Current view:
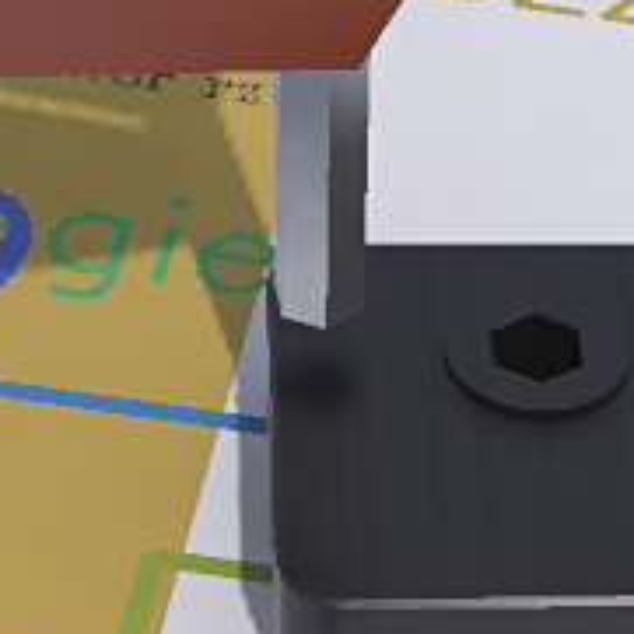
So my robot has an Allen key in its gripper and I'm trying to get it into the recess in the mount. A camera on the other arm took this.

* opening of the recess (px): [538, 344]
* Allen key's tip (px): [319, 301]
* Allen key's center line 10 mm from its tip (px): [320, 193]
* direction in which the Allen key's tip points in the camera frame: [-0.08, 0.63, 0.77]
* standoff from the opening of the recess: 3 mm
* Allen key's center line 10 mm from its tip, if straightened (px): [320, 194]
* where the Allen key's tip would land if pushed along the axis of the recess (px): [318, 328]
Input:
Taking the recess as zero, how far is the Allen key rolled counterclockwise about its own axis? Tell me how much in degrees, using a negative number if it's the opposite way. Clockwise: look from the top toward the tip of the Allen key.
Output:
6
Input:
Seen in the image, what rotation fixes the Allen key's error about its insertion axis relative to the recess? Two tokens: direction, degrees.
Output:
clockwise 6
